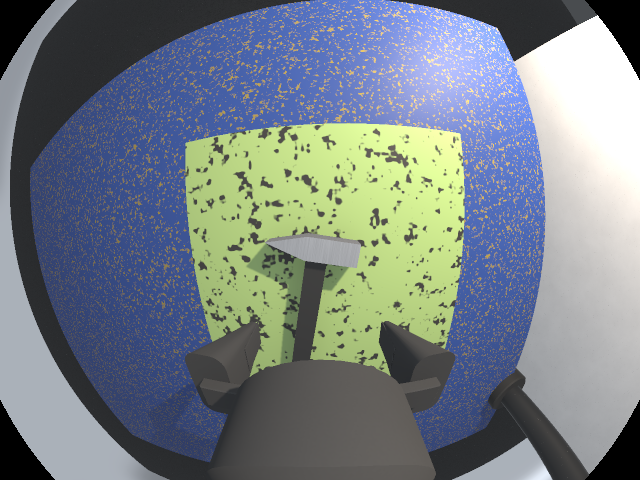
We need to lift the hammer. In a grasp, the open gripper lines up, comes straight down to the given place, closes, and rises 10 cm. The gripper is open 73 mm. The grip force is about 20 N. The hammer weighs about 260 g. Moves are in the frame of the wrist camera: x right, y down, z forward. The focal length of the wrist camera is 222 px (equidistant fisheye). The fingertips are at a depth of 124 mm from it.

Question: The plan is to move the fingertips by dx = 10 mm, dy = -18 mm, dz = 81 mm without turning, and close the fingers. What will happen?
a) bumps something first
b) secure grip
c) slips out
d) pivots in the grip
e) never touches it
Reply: b

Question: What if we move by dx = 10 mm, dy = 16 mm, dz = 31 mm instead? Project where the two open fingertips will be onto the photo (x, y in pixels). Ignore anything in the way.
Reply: (284, 336) and (381, 334)

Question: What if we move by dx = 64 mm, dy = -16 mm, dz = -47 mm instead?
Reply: (391, 343) and (517, 317)
